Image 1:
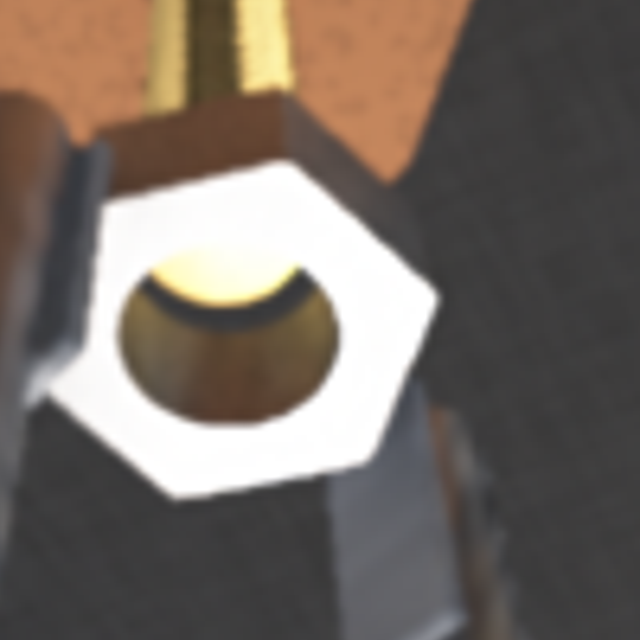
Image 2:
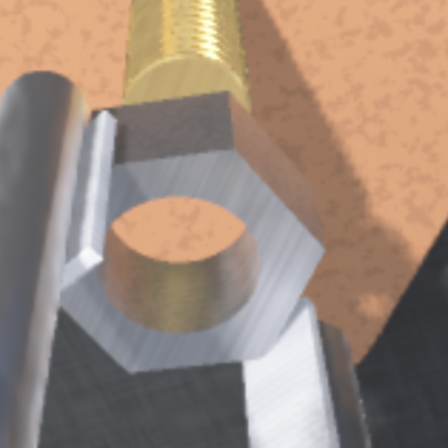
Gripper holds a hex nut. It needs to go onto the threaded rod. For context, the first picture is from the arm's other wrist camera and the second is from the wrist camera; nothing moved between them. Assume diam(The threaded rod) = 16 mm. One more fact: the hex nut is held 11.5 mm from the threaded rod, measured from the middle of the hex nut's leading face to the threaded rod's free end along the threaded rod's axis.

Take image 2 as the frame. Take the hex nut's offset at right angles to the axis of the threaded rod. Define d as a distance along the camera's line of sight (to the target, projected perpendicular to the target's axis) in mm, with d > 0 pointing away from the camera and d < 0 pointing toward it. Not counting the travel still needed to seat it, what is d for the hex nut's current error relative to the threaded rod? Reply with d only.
5.1
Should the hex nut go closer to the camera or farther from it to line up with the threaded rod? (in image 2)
Closer
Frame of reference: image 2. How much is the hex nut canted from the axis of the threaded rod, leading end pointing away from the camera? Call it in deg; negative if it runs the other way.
0
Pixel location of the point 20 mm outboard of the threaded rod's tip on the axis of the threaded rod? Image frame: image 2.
(187, 199)
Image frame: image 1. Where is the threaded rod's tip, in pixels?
(221, 229)
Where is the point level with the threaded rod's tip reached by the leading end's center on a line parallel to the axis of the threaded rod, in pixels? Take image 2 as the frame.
(178, 152)
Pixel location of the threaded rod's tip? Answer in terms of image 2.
(186, 114)
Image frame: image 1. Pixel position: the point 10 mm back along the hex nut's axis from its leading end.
(228, 312)
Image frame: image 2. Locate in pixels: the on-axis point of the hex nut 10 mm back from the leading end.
(178, 248)
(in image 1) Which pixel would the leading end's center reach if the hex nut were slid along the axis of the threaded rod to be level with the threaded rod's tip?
(226, 177)
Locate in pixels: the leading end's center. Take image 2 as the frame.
(178, 200)
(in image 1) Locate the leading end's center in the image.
(227, 244)
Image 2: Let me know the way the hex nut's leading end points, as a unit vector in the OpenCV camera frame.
[0.08, -0.48, 0.88]
